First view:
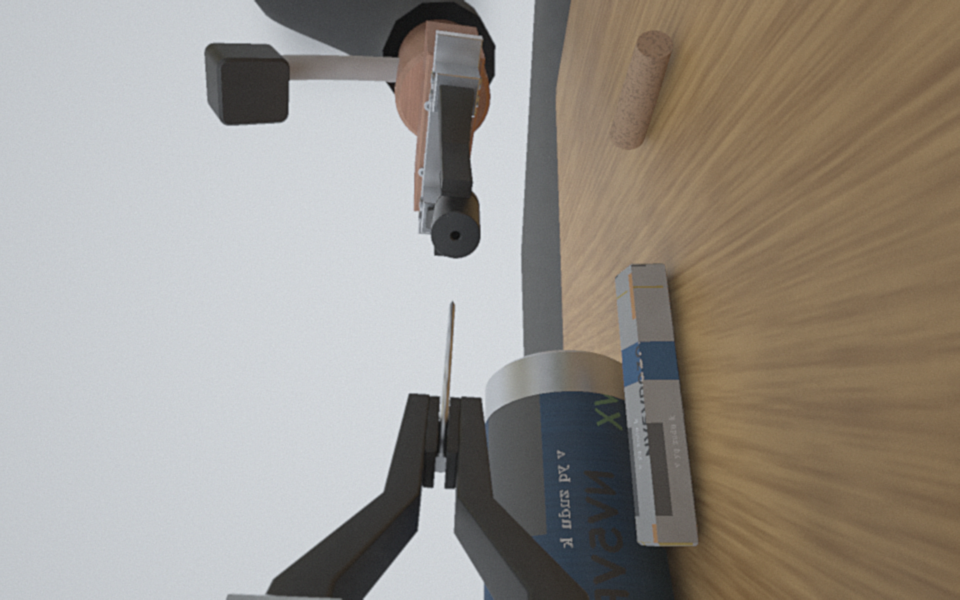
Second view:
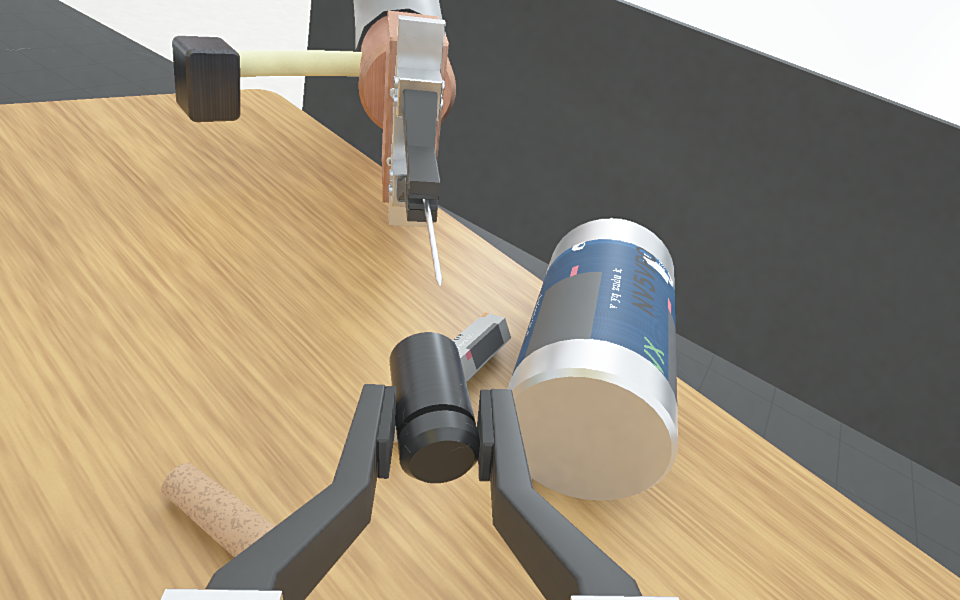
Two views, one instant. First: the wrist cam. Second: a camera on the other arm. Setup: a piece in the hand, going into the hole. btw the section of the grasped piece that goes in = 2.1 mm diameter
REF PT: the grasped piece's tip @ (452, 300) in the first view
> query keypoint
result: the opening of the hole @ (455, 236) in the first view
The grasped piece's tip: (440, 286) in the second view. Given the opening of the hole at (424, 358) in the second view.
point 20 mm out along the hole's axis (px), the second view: (416, 311)
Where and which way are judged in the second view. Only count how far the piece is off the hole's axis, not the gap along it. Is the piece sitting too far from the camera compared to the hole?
Yes
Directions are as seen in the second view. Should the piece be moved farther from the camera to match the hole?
No
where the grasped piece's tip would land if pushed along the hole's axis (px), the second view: (457, 358)
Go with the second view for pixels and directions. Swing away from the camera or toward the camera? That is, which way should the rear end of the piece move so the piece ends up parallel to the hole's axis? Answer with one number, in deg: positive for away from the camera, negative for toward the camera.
0
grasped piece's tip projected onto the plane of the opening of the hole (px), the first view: (455, 258)
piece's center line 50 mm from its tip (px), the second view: (427, 209)
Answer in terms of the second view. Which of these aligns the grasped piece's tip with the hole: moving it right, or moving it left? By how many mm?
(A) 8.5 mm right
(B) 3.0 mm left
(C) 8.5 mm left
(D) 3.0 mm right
C
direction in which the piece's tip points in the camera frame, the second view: [0.15, 0.59, -0.79]
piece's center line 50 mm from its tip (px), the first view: (445, 402)
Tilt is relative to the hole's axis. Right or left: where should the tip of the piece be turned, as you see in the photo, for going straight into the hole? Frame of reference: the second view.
right
